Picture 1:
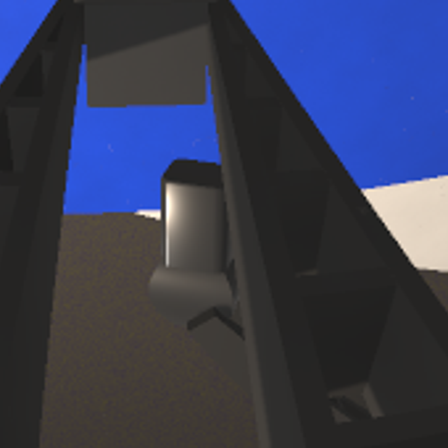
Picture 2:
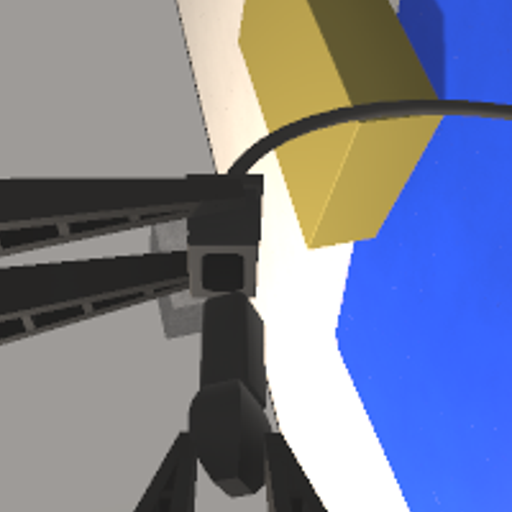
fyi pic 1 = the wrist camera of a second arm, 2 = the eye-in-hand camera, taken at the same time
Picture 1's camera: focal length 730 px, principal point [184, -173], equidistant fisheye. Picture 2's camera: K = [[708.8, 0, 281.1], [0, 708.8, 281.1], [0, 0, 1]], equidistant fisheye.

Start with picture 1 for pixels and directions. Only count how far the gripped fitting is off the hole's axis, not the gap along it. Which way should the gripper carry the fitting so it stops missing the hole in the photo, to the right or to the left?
It should carry it to the left.
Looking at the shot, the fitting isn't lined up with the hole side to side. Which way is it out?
Right
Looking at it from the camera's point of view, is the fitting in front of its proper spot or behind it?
behind
